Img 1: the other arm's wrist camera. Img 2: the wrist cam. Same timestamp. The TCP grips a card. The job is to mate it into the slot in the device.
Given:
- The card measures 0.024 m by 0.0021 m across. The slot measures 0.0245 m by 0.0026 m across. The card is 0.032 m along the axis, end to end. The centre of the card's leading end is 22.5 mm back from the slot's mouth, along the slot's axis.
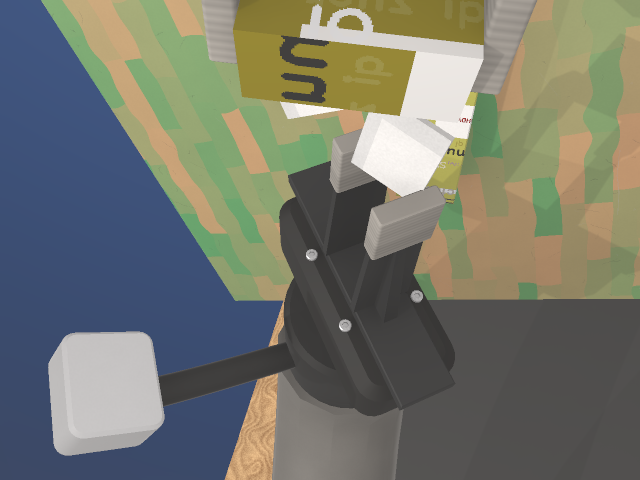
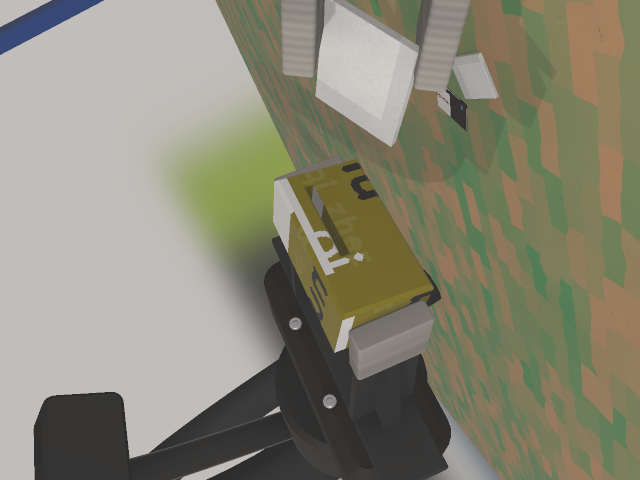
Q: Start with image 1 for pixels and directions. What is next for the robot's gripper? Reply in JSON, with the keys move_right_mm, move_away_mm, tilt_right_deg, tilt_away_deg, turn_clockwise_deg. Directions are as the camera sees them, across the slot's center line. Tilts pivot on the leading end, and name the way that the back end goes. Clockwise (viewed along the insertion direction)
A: {"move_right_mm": -10.2, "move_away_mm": -11.9, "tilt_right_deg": 6, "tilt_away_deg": 5, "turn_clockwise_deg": 29}

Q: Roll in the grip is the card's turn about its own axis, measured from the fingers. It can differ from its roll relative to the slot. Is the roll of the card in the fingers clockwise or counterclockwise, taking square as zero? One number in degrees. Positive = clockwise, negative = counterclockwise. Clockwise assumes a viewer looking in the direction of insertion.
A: 31
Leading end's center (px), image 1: [415, 114]
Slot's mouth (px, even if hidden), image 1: [378, 84]
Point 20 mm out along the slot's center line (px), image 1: [368, 137]
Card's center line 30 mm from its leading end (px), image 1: [385, 178]
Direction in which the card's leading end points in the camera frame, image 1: [0.16, -0.46, -0.87]
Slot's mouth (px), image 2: [326, 217]
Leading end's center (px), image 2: [354, 119]
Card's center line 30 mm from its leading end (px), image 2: [371, 29]
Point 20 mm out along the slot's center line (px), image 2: [334, 168]
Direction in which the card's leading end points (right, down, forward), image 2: [-0.06, 0.44, 0.90]
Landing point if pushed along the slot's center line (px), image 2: [344, 176]
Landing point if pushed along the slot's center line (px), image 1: [432, 54]

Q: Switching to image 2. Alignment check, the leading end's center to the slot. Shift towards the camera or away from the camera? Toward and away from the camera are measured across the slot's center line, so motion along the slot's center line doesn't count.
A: Towards
